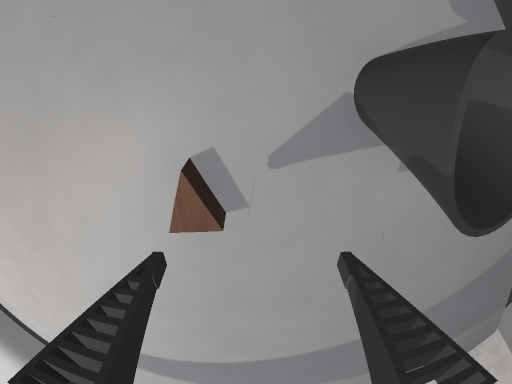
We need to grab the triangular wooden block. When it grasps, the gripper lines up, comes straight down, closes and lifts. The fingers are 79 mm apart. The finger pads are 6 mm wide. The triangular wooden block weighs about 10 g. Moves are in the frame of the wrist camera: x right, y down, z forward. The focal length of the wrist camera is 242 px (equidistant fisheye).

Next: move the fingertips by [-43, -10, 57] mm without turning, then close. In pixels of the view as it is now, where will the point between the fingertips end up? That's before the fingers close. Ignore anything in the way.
[191, 222]

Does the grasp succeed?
Yes

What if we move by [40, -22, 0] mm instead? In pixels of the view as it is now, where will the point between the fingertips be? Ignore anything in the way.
[341, 210]

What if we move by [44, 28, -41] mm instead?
[377, 359]
